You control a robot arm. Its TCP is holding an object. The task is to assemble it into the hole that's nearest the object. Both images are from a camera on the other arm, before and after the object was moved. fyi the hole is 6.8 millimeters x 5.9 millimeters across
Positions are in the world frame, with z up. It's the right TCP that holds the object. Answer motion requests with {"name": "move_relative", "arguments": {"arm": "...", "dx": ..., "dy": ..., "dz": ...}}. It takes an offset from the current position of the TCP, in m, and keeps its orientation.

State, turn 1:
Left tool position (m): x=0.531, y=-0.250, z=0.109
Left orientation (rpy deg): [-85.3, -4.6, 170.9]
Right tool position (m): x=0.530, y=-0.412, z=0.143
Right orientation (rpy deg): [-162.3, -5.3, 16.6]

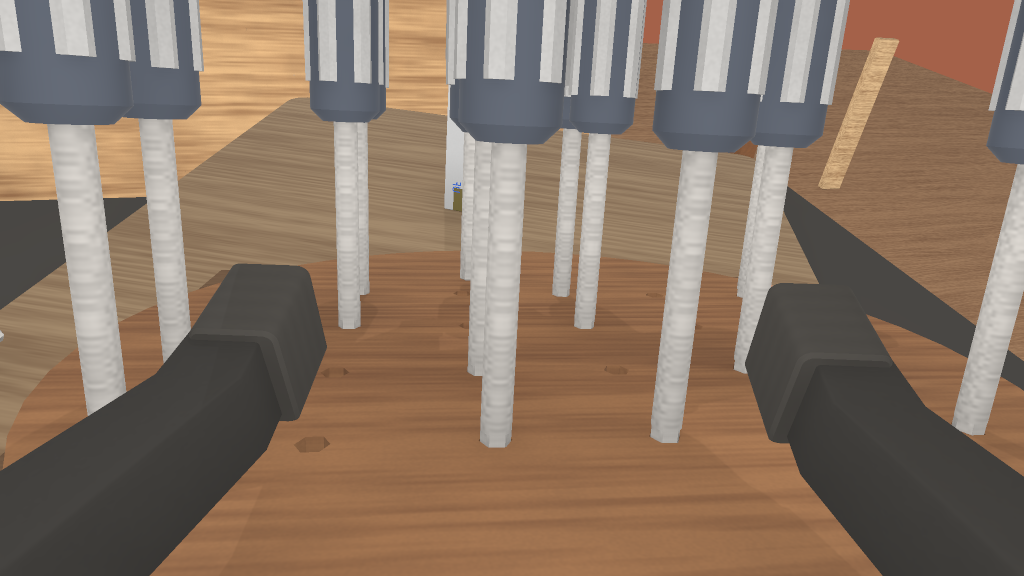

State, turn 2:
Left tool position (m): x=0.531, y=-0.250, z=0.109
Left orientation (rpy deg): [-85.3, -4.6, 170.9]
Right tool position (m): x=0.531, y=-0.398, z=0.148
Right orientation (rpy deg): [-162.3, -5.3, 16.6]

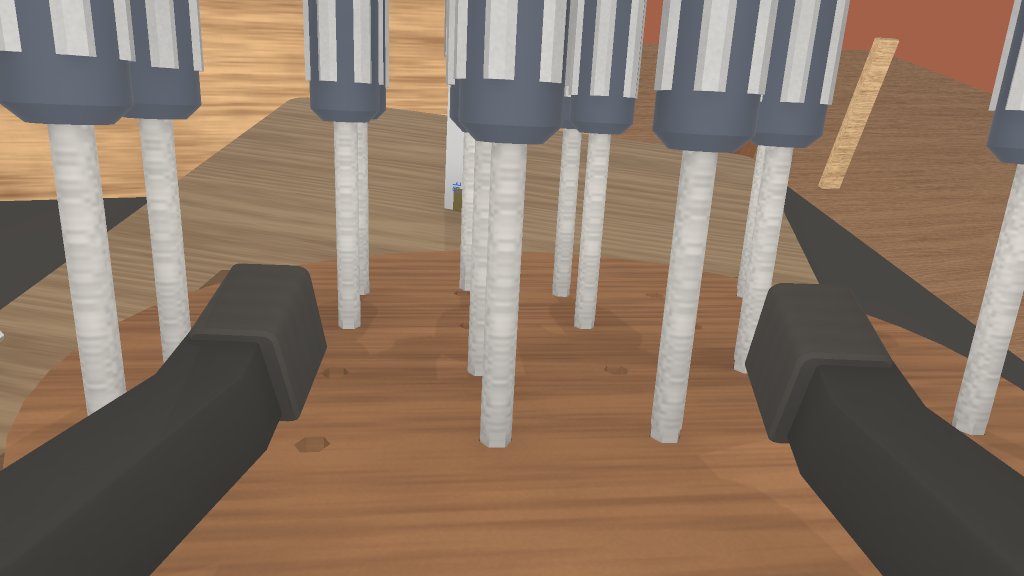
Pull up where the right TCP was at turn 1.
x=0.530, y=-0.412, z=0.143
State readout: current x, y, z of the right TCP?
x=0.531, y=-0.398, z=0.148
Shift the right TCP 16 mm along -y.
{"name": "move_relative", "arguments": {"arm": "right", "dx": 0.000, "dy": -0.016, "dz": 0.000}}
